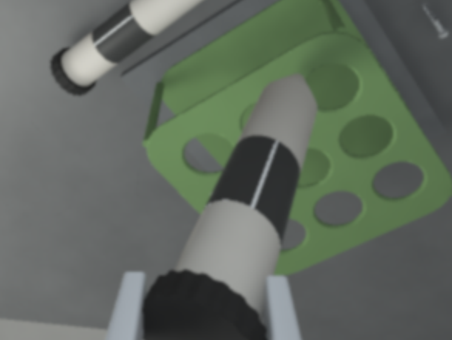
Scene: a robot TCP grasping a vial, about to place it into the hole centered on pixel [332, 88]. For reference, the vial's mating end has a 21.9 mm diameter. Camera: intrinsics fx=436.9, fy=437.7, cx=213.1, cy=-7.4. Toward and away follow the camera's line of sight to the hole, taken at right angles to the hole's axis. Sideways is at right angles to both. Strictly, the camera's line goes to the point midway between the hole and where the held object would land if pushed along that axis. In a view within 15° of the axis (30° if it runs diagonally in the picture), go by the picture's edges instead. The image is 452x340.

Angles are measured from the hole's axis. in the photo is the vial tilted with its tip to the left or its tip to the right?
right
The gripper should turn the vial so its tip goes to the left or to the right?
So the tip goes to the left.
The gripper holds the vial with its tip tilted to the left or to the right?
The tip is tilted to the right.
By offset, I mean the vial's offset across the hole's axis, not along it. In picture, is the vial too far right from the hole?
No
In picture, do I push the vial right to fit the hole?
Yes
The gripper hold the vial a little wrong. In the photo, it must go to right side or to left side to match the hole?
Right side
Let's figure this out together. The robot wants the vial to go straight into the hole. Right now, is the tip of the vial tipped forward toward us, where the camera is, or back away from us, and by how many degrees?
Back away from us, 10 degrees.
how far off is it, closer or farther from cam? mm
closer, 12.3 mm
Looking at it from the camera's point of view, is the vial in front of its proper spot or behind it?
front
